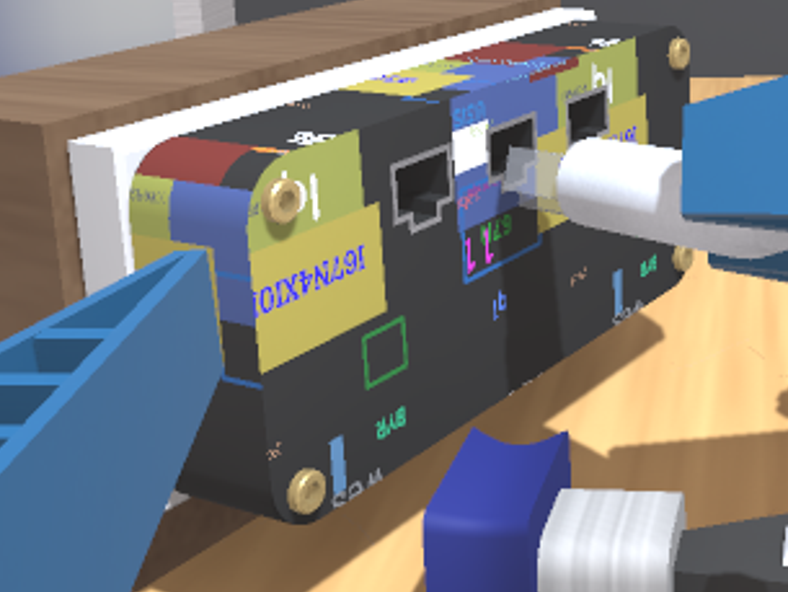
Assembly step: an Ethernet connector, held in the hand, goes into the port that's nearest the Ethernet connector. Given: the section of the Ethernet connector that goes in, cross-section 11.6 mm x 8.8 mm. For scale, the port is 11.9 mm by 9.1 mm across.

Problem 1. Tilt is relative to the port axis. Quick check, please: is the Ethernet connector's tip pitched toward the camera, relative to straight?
No
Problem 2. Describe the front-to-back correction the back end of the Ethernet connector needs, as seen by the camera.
Leaning away from the camera
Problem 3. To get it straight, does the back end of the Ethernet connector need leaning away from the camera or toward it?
Away from the camera
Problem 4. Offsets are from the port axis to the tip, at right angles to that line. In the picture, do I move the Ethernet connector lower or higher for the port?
Move it higher in the picture.
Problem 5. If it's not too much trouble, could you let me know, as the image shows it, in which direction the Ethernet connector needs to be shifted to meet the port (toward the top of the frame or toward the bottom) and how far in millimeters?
Toward the top of the frame, 3.4 mm
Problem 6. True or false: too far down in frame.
True
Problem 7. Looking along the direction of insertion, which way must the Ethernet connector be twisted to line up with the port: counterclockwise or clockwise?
counterclockwise
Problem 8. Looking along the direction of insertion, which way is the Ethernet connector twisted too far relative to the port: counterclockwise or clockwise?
clockwise
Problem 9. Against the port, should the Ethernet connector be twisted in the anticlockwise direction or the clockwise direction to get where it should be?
anticlockwise
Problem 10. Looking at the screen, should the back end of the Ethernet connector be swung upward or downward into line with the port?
upward
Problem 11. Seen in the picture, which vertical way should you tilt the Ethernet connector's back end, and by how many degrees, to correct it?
Up, 1.6°
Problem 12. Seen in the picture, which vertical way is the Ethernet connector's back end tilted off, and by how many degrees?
Down, 1.6°
